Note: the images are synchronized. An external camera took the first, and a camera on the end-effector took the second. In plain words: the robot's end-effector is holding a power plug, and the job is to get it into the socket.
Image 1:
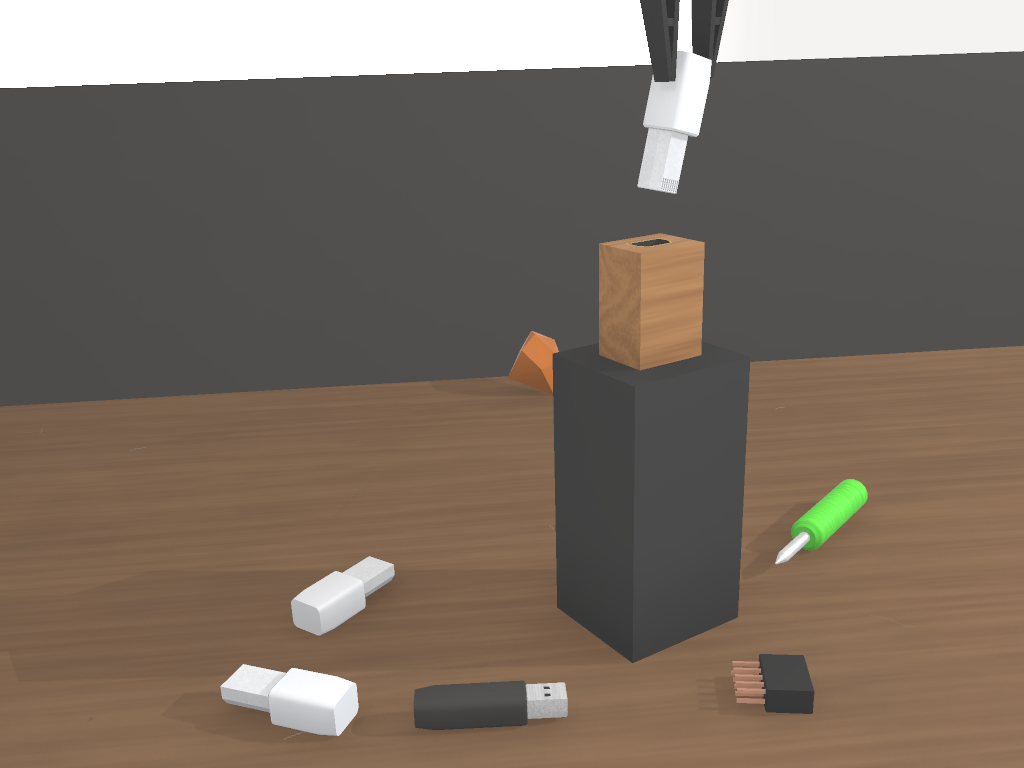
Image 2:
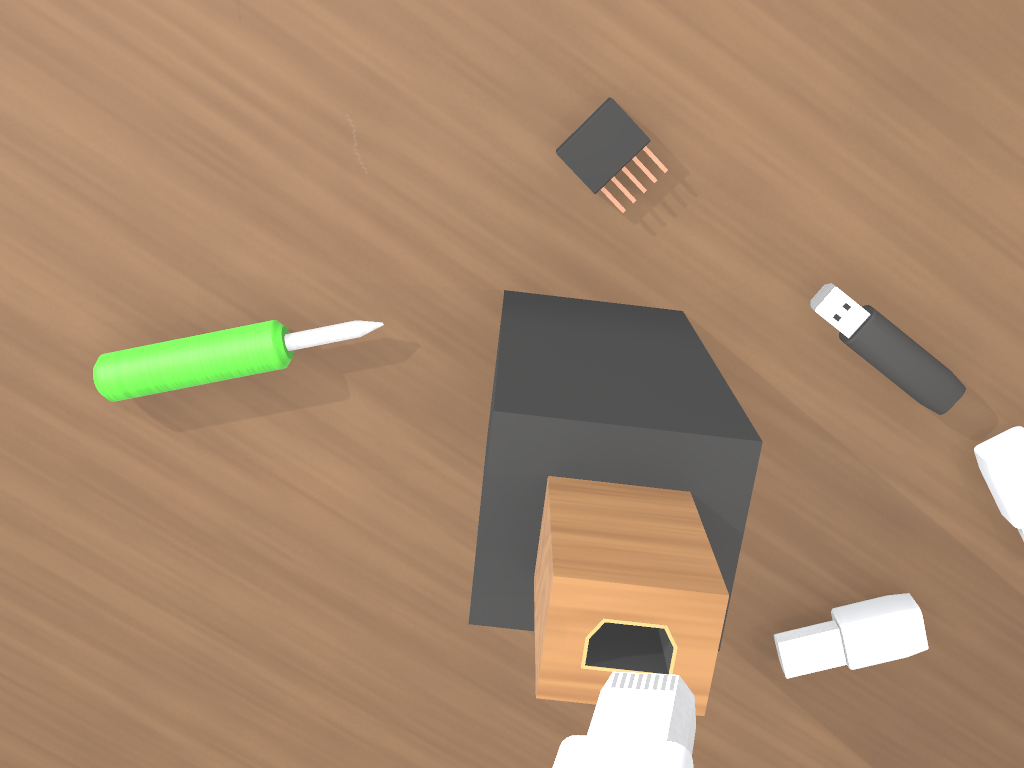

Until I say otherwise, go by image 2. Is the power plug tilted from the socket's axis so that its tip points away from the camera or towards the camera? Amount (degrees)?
4.7 deg away
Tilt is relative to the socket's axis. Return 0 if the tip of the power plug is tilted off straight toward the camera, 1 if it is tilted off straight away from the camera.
1
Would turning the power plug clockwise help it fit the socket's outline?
Yes.
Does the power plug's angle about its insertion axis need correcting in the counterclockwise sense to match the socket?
No.
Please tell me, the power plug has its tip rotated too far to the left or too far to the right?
Too far to the right.
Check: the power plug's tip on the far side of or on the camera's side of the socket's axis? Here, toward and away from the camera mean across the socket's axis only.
camera's side
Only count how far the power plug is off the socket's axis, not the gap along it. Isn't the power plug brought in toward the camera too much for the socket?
Yes
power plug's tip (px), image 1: (658, 190)
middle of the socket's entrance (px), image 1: (651, 243)
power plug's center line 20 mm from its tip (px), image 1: (672, 123)
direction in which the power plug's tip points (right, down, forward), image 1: [-0.17, 0.96, 0.20]
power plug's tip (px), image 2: (647, 697)
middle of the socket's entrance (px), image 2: (630, 647)
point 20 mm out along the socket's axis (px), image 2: (646, 734)
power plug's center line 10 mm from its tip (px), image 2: (637, 742)
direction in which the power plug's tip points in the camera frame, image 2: [0.25, -0.27, 0.93]
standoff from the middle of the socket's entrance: 16 mm
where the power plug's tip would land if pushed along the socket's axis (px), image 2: (634, 629)
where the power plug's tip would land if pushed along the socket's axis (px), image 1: (657, 244)
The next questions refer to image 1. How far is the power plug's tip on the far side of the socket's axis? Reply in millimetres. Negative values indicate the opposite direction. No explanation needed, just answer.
-2
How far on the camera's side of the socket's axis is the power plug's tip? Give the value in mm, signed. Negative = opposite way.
2
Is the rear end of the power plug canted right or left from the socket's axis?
right
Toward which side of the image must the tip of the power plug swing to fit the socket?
Right
